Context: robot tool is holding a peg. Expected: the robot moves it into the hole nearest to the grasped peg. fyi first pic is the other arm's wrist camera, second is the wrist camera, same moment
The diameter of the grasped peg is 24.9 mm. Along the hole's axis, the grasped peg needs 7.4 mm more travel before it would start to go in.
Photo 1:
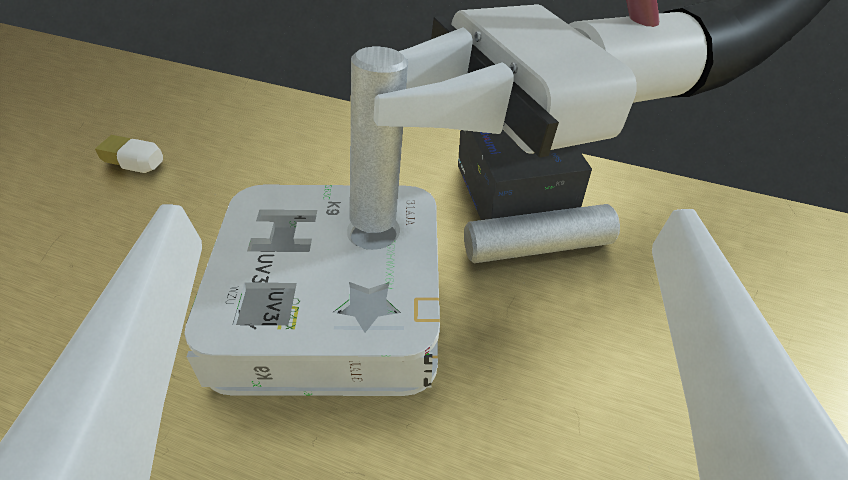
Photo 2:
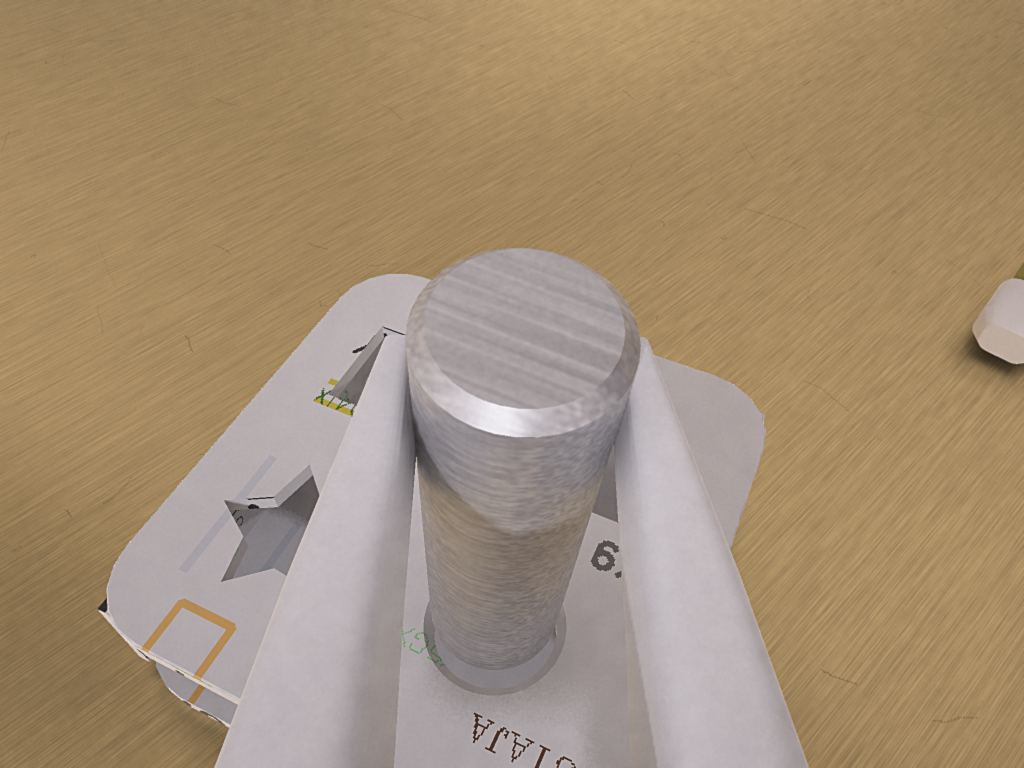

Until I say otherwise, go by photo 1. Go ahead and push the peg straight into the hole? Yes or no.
No. Swing the peg's upper end 5° left and 5° towards the camera, pivoting on its bottom. Then push it straight in.
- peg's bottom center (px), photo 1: (372, 220)
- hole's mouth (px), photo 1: (373, 230)
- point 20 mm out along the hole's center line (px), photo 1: (371, 203)
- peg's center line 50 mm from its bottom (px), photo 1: (376, 139)
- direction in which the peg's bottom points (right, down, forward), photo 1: [-0.09, 0.76, 0.64]
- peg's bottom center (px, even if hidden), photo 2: (494, 607)
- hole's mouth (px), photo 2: (495, 623)
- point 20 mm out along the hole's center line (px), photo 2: (493, 578)
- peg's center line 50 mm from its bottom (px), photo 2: (506, 496)
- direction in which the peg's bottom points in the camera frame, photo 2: [-0.05, 0.55, 0.83]
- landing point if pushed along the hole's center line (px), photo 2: (494, 623)
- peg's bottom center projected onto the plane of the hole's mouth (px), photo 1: (373, 230)
